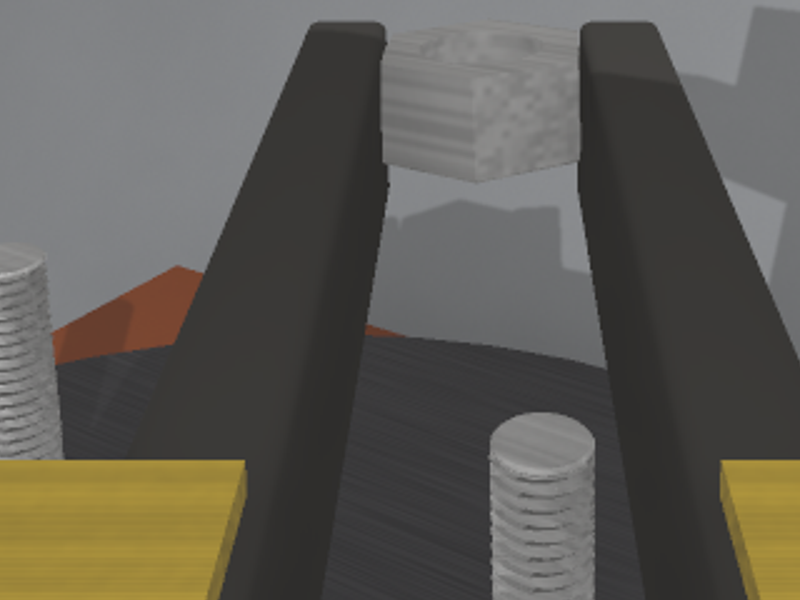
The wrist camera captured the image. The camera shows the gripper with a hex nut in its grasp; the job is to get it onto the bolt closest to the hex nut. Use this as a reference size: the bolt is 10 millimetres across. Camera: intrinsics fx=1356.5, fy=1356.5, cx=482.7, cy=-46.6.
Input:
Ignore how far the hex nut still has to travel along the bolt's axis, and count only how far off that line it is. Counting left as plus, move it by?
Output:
-5 mm
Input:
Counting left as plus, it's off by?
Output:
5 mm
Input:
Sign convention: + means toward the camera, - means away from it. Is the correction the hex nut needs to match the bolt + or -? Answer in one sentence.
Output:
The correction is -.
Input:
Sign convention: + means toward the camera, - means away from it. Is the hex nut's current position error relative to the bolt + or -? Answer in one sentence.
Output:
The error is +.
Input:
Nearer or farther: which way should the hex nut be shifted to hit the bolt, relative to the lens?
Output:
Farther
